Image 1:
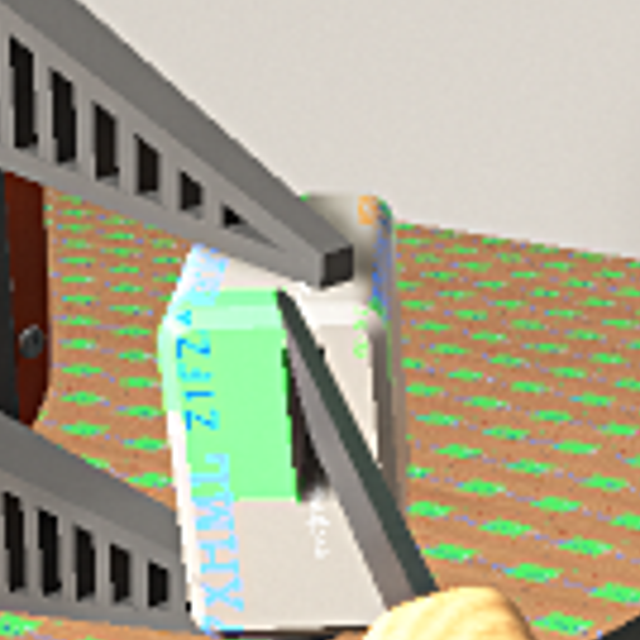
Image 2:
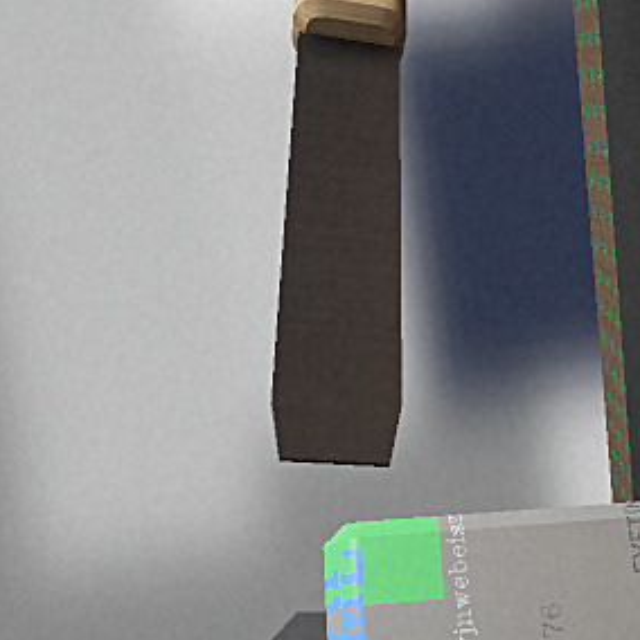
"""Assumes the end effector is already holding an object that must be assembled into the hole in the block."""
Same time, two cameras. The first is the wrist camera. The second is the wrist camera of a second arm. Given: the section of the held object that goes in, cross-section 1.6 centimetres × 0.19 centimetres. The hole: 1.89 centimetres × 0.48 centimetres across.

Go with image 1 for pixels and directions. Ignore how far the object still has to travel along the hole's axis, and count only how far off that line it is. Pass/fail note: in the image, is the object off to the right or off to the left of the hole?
Off to the left
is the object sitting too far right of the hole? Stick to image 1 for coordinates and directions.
no
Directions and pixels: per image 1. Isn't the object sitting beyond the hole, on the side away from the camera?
No
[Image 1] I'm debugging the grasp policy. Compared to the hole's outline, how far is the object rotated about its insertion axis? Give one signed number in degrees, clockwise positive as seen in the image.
-9°
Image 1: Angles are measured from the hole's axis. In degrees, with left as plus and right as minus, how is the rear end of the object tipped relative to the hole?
-13°
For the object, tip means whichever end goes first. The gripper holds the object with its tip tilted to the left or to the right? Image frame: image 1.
The tip is tilted to the left.
